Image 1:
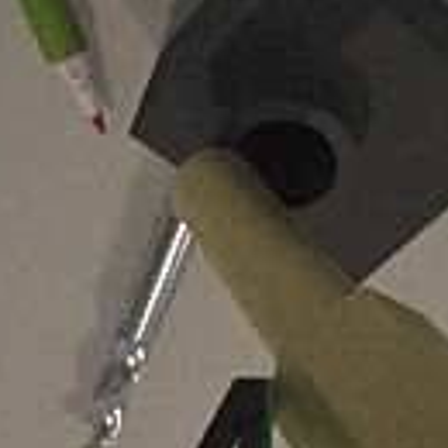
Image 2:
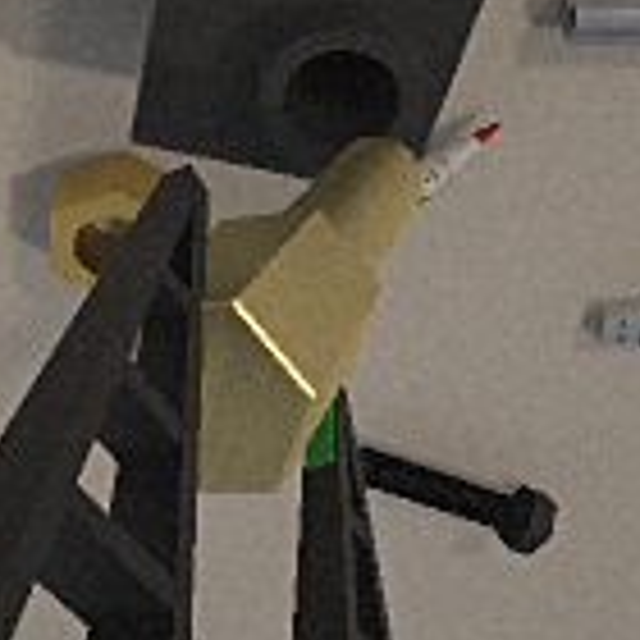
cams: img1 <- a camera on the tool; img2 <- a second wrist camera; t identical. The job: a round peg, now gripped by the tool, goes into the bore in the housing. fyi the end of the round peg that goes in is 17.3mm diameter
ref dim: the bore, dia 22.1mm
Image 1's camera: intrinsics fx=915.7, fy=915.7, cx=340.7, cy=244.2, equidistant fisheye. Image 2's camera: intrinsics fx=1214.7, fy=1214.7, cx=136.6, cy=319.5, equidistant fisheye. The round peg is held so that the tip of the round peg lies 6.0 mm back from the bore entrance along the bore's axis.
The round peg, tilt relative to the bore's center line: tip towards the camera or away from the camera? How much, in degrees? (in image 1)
Away, 10°
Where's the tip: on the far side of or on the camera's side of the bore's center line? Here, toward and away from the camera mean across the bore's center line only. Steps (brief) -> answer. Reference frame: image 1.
Image 1: tip at (207, 183), bore at (284, 166)
Image 2: tip at (379, 178), bore at (342, 100)
Let g be the gap along the axis, d the offset away from image 1's camera, and s the offset to the right in image 1
s ≈ -14.9 mm
In image 1 it looks 4.9 mm out along the axis: 0.54 g + 0.84 d + 0.06 s = 4.9
In image 2 it looks 14.9 mm out along the axis: 0.56 g - 0.17 d - 0.81 s = 14.9
Solving: g = 6.0 mm, d = 3.1 mm
=> Far side
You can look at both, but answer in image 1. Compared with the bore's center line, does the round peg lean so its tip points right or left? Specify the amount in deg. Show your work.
Tip at (207, 183)
50 mm back along its center line: (311, 317)
If it were straight, that would be at (172, 357)
The difference has a component of 132.1 px right
At about 6.27 px/mm, that's 132.1 / 6.27 = 21.1 mm
Its rear end leans asin(21.1 / 50) = 25° that way, so its tip points left
=> Left, 25°
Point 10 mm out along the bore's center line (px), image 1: (281, 193)
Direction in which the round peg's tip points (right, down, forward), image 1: [-0.44, -0.48, 0.76]
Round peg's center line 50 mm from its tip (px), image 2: (311, 265)
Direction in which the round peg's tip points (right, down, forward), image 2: [0.39, -0.37, 0.85]
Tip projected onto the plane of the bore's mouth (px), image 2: (378, 159)
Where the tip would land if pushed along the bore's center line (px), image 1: (211, 167)
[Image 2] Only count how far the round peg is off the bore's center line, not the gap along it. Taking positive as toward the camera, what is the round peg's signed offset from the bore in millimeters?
-14.1 mm
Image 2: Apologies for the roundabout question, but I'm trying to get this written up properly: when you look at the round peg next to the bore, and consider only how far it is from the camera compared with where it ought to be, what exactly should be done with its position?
Move it closer to the camera
